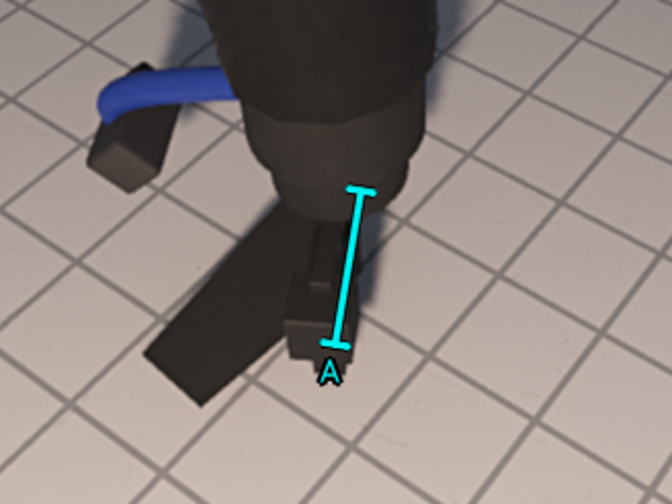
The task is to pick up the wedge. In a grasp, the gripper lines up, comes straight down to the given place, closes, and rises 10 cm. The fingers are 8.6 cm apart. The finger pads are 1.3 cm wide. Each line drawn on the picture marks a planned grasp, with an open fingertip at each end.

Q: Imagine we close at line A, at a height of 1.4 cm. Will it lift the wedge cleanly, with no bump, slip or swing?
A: No.
